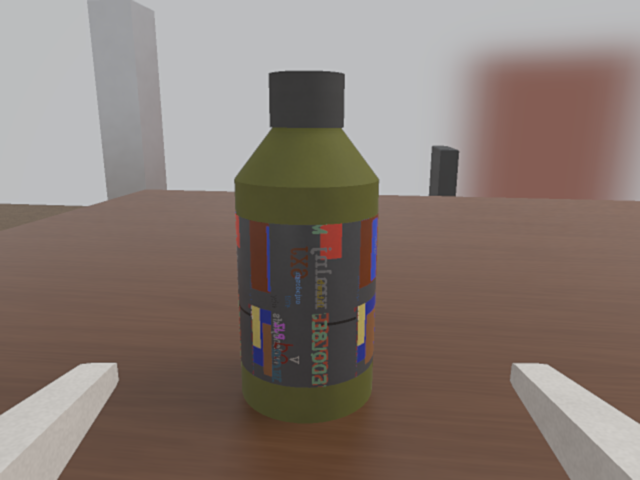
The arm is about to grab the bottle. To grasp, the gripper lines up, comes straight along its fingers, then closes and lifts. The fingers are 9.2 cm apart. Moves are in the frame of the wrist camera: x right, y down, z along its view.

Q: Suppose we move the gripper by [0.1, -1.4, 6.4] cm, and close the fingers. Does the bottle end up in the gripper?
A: No

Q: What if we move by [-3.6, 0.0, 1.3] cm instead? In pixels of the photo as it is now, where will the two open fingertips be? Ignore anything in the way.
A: [1, 358] and [355, 358]

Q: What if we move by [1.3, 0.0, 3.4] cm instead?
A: [206, 340] and [508, 341]
